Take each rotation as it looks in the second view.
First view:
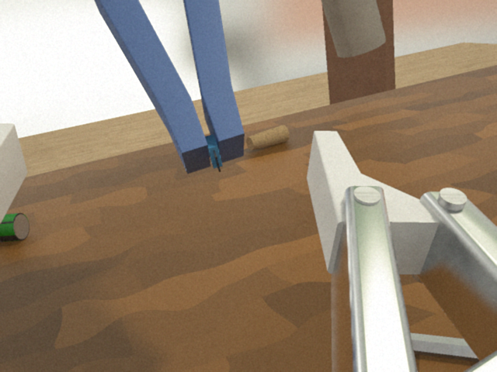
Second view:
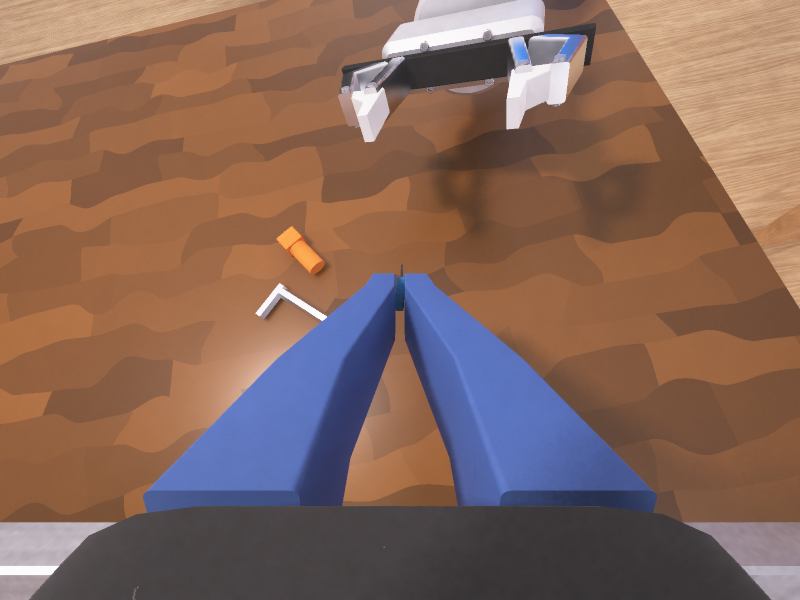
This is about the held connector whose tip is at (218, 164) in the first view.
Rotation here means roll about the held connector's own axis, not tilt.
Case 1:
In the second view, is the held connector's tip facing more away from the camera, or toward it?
Away
